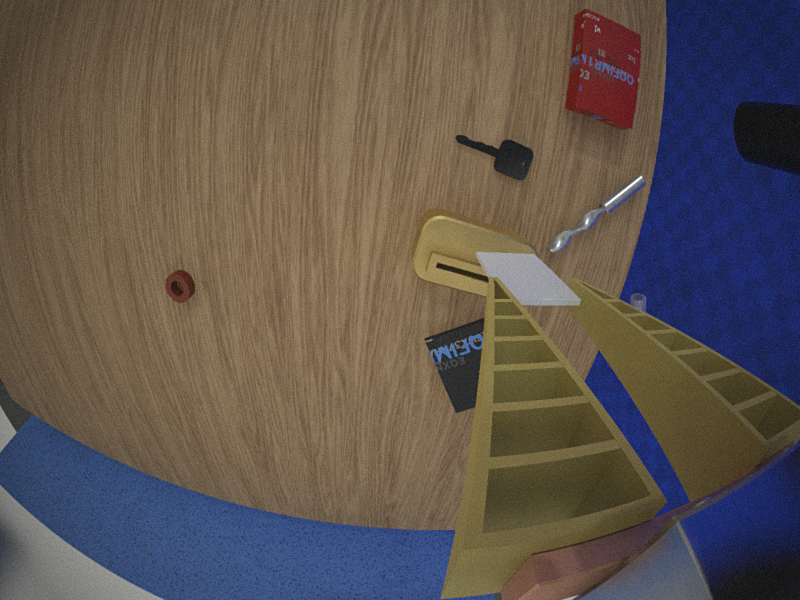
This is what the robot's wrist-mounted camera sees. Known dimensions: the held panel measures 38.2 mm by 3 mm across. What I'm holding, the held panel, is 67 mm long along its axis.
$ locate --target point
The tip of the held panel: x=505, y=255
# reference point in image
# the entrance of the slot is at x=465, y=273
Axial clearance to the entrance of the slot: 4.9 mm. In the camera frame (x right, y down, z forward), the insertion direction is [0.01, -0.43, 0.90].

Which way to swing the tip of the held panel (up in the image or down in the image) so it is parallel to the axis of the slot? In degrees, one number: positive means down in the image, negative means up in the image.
0
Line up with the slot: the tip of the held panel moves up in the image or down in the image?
Down
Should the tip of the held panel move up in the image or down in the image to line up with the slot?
Down
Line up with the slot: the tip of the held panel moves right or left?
Left
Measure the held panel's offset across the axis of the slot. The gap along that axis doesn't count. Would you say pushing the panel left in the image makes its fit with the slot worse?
No
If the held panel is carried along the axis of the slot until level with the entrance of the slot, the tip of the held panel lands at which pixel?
x=503, y=252
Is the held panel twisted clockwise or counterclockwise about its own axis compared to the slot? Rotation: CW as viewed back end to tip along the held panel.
Counterclockwise
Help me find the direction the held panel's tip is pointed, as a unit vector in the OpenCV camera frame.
[0.03, -0.43, 0.90]
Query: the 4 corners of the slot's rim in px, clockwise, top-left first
x=437, y=263, x=493, y=278, x=491, y=283, x=436, y=268
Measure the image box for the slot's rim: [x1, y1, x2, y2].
[436, 263, 493, 283]
